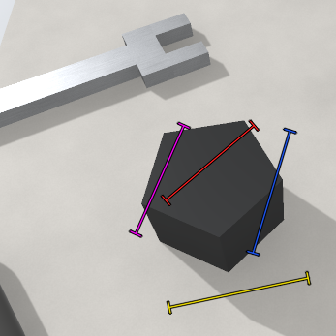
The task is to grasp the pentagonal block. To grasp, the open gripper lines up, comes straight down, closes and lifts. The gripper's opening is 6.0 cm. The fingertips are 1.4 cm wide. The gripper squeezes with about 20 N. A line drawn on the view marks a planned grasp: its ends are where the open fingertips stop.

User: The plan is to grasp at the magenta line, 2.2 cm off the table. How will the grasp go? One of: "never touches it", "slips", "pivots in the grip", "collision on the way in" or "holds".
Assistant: holds
